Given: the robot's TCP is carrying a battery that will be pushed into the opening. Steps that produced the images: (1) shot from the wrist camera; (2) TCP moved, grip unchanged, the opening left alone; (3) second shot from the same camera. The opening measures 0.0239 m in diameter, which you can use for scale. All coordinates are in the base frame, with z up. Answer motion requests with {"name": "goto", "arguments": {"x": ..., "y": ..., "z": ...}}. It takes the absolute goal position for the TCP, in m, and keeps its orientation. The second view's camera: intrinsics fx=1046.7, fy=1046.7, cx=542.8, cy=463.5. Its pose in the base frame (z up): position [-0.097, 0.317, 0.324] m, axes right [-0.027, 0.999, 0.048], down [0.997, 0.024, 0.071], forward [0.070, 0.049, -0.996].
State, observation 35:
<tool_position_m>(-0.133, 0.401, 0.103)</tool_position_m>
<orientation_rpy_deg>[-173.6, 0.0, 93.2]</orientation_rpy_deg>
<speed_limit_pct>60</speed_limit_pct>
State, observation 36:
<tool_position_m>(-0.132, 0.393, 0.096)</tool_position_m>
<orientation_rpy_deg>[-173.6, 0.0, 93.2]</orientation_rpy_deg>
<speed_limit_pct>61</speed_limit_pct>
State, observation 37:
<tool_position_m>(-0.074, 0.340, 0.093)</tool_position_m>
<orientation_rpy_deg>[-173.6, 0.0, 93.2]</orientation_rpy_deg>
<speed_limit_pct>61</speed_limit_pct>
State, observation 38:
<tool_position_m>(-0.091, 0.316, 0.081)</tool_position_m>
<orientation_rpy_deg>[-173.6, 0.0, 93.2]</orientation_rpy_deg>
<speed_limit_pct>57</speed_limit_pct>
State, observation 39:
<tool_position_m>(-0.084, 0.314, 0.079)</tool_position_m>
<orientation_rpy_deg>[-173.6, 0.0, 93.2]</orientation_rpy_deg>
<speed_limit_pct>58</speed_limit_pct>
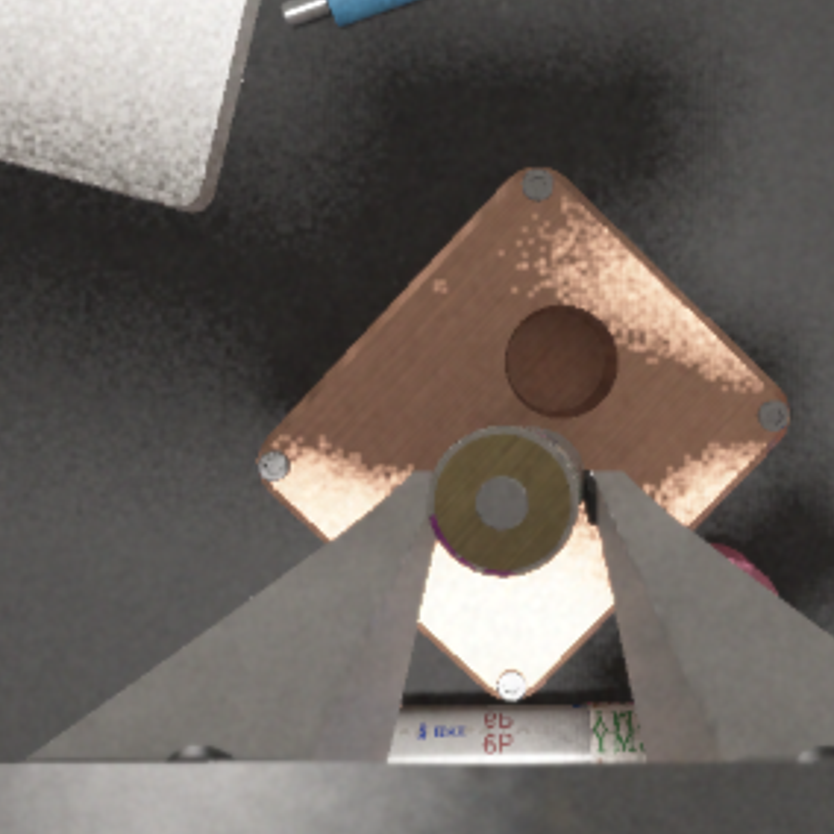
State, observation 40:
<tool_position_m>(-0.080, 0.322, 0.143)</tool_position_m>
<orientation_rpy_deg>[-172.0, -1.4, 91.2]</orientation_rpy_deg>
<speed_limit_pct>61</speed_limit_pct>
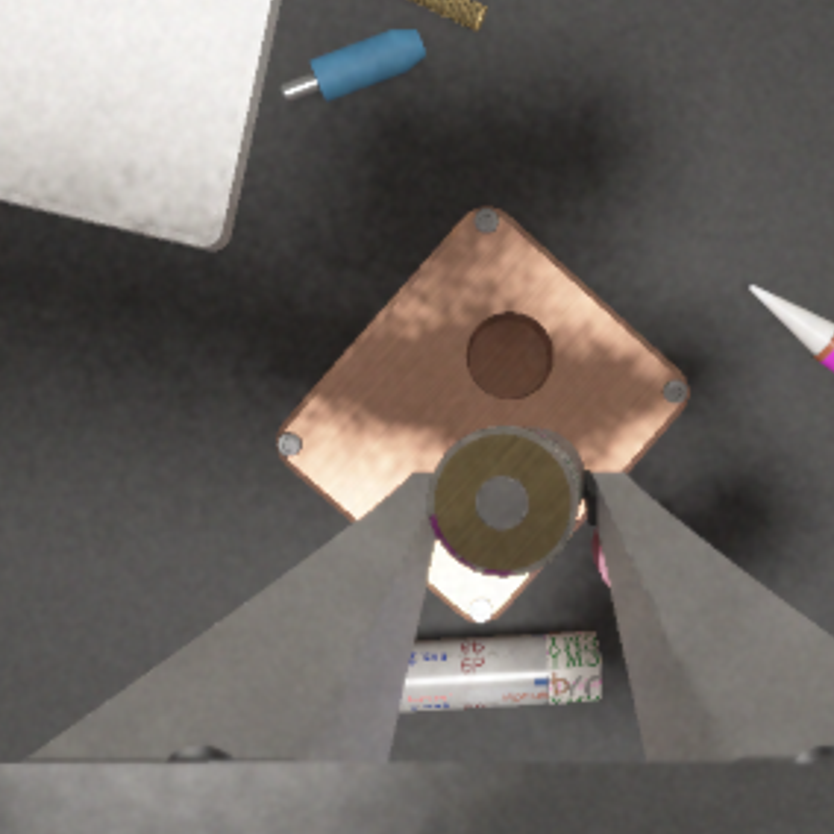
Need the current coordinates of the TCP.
(-0.080, 0.322, 0.143)
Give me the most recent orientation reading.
[-172.0, -1.4, 91.2]
